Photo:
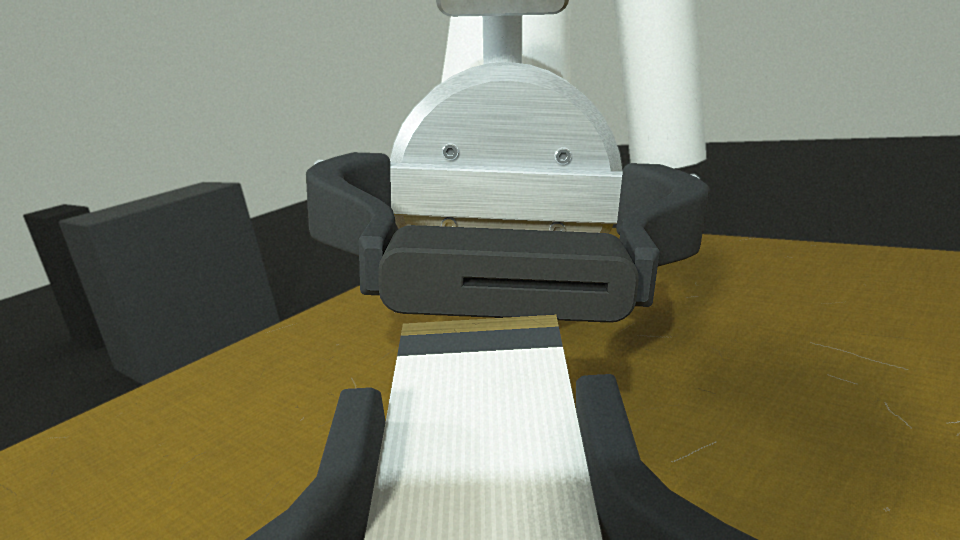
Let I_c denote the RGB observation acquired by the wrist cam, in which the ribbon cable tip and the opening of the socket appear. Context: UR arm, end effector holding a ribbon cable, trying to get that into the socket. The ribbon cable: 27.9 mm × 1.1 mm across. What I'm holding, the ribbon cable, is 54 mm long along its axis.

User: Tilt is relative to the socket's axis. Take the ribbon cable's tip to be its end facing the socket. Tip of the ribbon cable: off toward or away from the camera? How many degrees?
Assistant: Toward, 7°
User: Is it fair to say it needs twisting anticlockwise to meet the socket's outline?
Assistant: No
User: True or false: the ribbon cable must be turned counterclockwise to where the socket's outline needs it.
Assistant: False
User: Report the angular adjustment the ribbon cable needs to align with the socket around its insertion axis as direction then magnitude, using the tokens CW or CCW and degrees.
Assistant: CW 6
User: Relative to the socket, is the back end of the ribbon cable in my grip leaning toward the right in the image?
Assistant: Yes
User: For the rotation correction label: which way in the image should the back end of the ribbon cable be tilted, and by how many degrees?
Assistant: Left, 2°
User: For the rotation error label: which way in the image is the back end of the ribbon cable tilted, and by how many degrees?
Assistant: Right, 2°
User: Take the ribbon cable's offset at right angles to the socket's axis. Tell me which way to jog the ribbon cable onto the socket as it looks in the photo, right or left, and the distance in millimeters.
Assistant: Right, 10.8 millimeters
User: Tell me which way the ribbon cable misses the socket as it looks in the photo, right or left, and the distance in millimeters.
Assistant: Left, 10.8 millimeters
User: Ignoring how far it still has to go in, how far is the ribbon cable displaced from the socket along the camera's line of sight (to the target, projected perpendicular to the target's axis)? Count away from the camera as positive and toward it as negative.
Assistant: +2.1 mm
